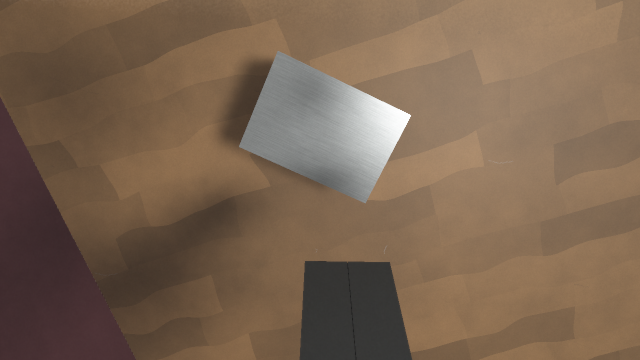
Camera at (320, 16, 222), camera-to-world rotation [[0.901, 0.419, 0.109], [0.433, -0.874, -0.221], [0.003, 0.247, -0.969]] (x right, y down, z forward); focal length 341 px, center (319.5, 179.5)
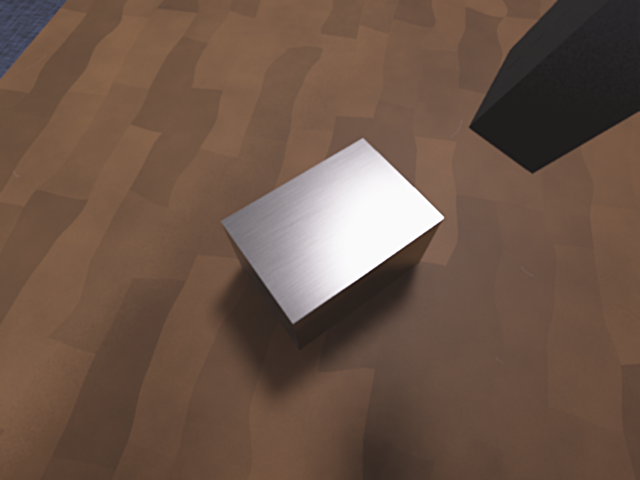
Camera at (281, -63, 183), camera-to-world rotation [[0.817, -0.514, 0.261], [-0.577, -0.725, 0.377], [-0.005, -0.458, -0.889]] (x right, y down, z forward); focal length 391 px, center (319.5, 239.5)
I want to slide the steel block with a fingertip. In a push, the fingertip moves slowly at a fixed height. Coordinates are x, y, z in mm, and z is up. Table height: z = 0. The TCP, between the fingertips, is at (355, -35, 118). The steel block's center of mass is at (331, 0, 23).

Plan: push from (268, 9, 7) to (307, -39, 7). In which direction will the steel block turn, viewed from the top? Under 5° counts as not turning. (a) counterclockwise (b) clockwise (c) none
a
